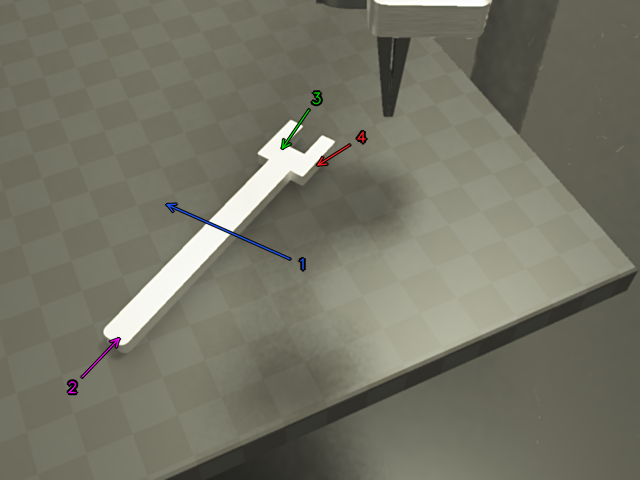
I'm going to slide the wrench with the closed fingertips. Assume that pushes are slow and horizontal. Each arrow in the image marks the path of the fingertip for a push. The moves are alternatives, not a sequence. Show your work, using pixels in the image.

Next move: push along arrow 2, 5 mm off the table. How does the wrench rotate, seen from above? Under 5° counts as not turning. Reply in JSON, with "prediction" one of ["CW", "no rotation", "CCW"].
Center of mass: (232, 219)
Path: (82, 377) to (118, 338)
The line of the push goes through the center of mass.
That leaves almost no lever to turn it.
Answer: {"prediction": "no rotation"}

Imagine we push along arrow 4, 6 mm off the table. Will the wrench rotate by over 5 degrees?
Center of mass: (232, 219)
Path: (349, 144) to (318, 164)
The line of the push goes through the center of mass.
That leaves almost no lever to turn it.
Answer: No
